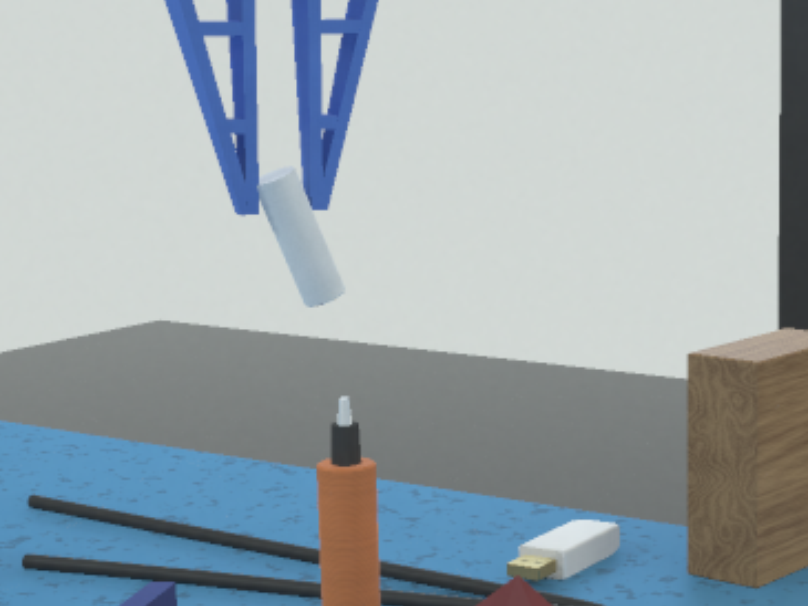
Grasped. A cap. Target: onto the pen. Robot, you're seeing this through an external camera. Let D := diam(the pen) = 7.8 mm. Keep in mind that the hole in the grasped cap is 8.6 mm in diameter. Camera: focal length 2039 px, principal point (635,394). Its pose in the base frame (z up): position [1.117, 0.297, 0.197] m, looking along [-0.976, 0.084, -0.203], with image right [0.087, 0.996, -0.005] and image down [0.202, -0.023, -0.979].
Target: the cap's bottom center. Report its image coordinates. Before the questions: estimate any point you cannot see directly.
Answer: (325,297)
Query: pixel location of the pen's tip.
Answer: (344,398)
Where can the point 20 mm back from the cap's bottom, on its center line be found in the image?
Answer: (295,228)
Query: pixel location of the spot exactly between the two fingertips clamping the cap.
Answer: (282,211)
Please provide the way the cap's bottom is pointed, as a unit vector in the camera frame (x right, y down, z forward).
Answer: [0.32, 0.87, 0.37]
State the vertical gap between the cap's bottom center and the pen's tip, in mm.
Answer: 24.5
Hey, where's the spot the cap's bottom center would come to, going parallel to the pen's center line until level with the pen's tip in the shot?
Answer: (328,389)
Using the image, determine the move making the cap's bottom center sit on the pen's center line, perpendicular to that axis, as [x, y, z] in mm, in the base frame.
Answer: [11.0, 4.5, 0.0]
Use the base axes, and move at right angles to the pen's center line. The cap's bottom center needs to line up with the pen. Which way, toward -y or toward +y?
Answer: +y
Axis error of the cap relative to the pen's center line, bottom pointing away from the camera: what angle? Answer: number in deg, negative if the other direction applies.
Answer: 8
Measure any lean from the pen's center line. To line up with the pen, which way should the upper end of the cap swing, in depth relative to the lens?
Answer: Away from the lens
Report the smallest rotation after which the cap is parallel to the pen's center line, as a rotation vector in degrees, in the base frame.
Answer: [-20, -9, 0]
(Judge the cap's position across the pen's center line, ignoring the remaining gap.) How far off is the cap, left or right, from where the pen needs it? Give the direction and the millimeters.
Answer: 3.8 mm left
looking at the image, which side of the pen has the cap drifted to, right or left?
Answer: left
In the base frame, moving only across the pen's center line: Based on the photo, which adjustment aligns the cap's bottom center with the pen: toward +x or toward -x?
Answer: +x
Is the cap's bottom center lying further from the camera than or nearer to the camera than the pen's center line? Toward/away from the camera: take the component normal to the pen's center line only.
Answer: further
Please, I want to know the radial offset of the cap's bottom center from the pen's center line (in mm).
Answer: 11.9
